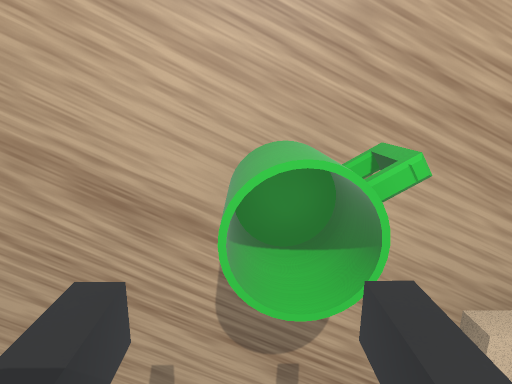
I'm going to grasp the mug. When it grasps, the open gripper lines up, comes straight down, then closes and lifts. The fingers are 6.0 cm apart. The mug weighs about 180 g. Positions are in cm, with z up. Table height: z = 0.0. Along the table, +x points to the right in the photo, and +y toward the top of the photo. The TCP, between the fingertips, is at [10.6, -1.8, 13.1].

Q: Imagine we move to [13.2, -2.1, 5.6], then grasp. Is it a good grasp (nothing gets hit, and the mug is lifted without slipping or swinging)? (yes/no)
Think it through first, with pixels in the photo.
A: Open fingertips: [238, 225] and [363, 225]
Their height above the table: 5.6 cm
Way in: a finger hits the mug at [220, 262].
Answer: no
